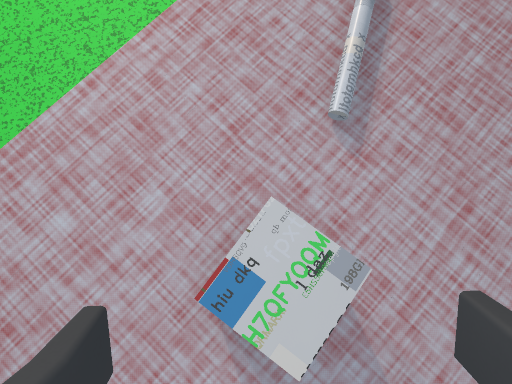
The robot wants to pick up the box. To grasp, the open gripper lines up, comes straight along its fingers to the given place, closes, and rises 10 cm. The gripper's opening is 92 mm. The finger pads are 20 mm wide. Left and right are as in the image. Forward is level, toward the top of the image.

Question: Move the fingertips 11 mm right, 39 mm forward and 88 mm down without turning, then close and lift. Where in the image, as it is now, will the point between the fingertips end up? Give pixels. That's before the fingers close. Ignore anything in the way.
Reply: [288, 232]

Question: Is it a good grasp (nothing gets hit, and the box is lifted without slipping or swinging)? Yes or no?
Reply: No
